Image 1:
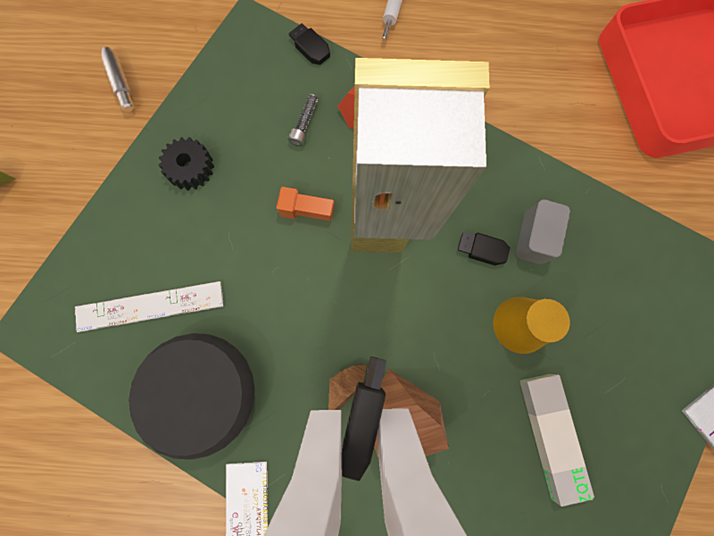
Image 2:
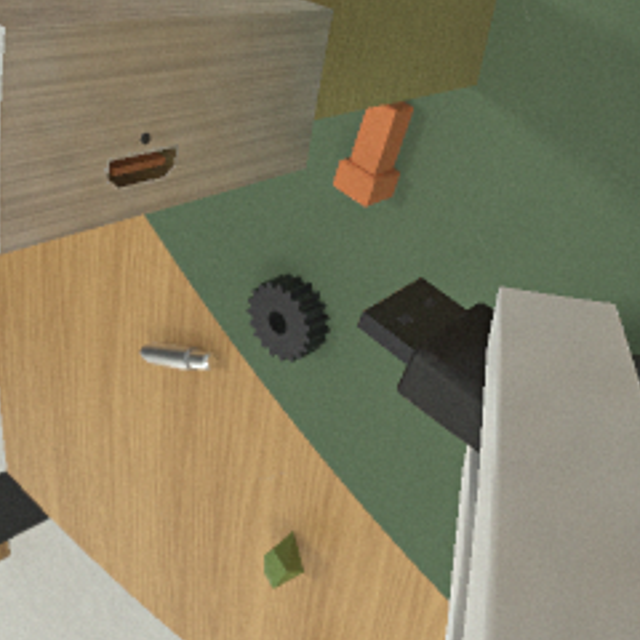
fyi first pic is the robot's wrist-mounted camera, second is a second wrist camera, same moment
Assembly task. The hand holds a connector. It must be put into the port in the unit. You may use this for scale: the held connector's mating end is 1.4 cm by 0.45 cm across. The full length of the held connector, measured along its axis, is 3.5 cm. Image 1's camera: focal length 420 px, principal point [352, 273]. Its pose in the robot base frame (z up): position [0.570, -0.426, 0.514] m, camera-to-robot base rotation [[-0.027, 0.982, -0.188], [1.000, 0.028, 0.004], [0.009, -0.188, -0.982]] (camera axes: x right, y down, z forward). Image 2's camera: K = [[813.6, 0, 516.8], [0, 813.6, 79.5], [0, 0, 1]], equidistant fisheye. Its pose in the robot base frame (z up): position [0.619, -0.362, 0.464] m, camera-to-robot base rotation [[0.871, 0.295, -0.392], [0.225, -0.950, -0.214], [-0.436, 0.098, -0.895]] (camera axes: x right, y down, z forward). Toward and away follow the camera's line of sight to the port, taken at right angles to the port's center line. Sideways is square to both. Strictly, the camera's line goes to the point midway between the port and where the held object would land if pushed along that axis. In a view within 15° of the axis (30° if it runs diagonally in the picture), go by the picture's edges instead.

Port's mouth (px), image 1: [382, 201]
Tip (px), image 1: [377, 357]
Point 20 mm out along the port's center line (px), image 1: [381, 260]
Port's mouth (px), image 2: [142, 168]
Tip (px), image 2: [387, 304]
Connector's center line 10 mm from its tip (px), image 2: [445, 348]
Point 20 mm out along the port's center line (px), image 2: [222, 215]
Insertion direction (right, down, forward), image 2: [-0.87, -0.29, 0.39]
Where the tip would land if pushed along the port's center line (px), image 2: [145, 170]
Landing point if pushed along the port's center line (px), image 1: [380, 202]
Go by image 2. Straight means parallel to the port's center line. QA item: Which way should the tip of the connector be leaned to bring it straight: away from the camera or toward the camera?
The tip should be leaned 8° away from the camera.
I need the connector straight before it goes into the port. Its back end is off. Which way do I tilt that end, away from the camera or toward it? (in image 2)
Toward the camera.
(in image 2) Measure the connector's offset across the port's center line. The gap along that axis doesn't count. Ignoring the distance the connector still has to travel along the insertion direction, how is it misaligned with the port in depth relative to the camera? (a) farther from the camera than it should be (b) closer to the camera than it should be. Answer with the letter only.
a
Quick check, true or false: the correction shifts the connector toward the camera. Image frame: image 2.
True
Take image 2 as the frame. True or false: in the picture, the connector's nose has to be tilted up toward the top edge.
False
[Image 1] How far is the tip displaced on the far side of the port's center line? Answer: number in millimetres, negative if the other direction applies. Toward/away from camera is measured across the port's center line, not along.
1
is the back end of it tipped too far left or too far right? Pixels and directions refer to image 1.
left
